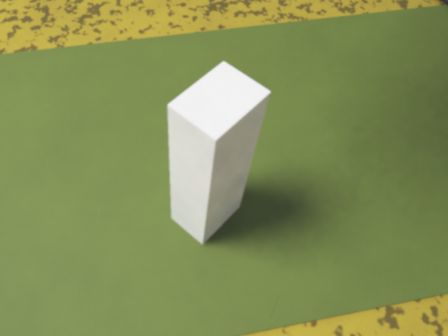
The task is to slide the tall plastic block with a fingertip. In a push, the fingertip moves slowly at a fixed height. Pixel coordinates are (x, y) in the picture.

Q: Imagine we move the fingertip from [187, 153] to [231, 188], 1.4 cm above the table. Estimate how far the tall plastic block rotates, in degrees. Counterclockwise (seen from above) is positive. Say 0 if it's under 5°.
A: -55
